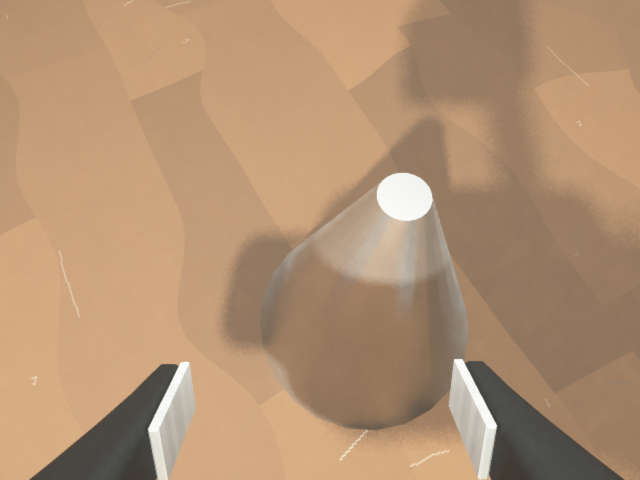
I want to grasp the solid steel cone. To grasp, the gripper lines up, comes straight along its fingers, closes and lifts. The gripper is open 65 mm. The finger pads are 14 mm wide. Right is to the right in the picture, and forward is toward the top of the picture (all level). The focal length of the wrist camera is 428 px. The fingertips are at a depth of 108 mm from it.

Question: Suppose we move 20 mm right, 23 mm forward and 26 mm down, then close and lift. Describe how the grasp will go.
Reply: It slips out of the fingers as they lift.
